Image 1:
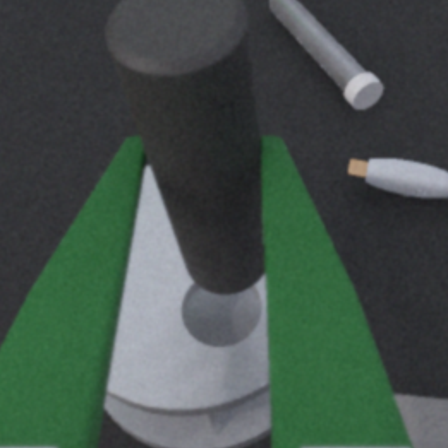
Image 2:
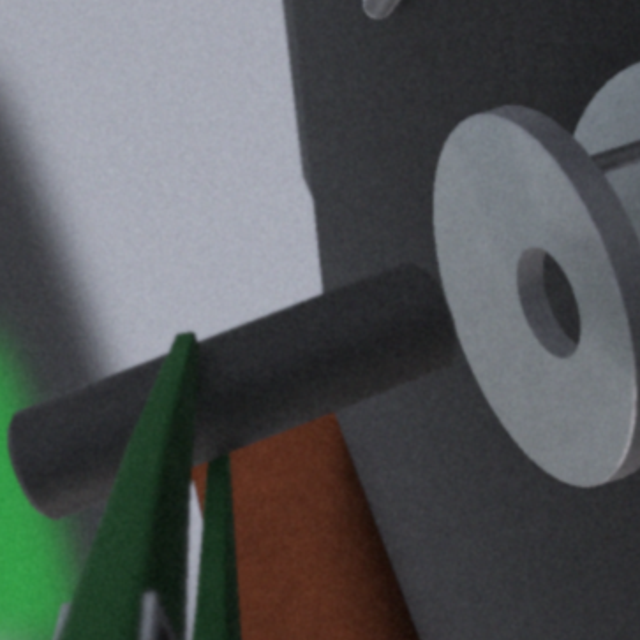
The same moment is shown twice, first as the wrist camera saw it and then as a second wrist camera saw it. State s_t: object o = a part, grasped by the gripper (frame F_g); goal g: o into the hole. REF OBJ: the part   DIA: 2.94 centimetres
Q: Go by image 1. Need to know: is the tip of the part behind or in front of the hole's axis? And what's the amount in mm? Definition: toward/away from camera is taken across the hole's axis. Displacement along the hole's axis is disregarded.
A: Behind, 4.5 mm
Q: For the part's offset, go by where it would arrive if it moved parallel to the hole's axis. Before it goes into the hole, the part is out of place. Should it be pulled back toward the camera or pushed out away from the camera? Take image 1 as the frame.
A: Pulled back
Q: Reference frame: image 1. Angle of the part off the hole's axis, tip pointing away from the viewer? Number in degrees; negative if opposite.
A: 4
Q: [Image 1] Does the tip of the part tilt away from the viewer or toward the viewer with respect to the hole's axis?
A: Away
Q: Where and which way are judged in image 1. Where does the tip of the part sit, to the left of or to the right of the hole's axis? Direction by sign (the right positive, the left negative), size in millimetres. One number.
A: 5.0
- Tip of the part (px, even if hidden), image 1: x=228, y=255
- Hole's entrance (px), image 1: x=221, y=307
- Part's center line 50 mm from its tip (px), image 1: x=210, y=175
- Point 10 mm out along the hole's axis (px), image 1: x=219, y=294
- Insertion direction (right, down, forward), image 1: [0.06, 0.68, 0.73]
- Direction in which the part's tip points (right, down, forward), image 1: [0.08, 0.62, 0.78]
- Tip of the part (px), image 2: x=432, y=311
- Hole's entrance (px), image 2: x=546, y=303
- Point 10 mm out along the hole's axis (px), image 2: x=508, y=315
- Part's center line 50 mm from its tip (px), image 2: x=251, y=382
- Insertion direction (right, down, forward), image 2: [0.95, -0.30, -0.02]
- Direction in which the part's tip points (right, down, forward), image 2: [0.93, -0.36, 0.02]
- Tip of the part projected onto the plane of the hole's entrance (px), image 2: x=535, y=279
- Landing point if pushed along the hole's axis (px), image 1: x=233, y=293
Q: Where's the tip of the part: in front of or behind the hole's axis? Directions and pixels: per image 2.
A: Behind
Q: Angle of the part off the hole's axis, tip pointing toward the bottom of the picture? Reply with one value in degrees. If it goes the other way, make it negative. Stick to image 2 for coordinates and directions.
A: -4
